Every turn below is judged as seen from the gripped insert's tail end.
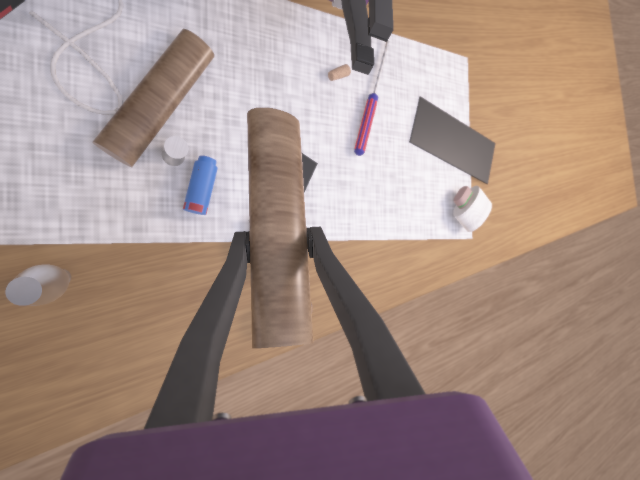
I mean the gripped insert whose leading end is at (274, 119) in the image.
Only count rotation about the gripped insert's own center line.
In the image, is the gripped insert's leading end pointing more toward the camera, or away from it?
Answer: away
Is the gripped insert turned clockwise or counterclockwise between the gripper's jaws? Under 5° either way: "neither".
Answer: clockwise
